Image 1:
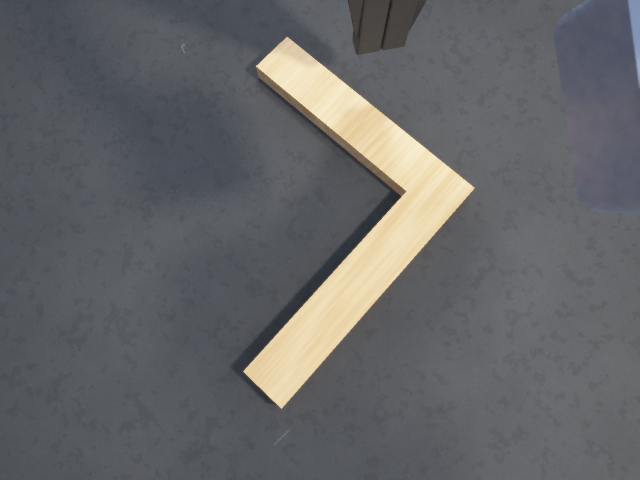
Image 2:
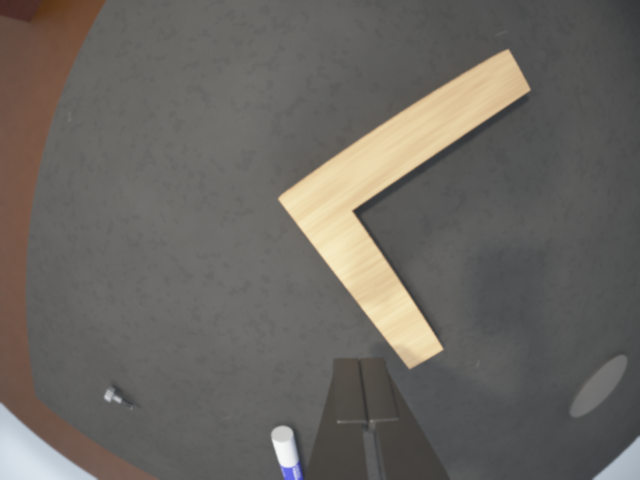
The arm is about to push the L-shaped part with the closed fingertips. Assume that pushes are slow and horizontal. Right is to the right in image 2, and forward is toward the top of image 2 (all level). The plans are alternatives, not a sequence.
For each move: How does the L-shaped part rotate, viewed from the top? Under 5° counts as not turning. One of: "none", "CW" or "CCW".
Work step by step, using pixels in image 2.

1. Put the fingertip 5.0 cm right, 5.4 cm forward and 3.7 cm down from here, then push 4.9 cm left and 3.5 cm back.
Center of mass: [403, 208]
Path: [453, 225] to [355, 290]
Looking along the push, its line passes 2.3 cm left of the center of mass.
Pushing on the left turns it clockwise.
Answer: CW

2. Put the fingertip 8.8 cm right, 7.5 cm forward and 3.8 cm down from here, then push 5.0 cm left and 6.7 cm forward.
Center of mass: [403, 208]
Path: [516, 188] to [436, 47]
Looking along the push, its line passes 6.0 cm right of the center of mass.
Pushing on the right turns it counterclockwise.
Answer: CCW

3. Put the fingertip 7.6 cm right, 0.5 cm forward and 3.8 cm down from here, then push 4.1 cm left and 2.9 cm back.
Center of mass: [403, 208]
Path: [478, 304] to [407, 349]
Looking along the push, its line passes 7.7 cm left of the center of mass.
Pushing on the left turns it clockwise.
Answer: CW
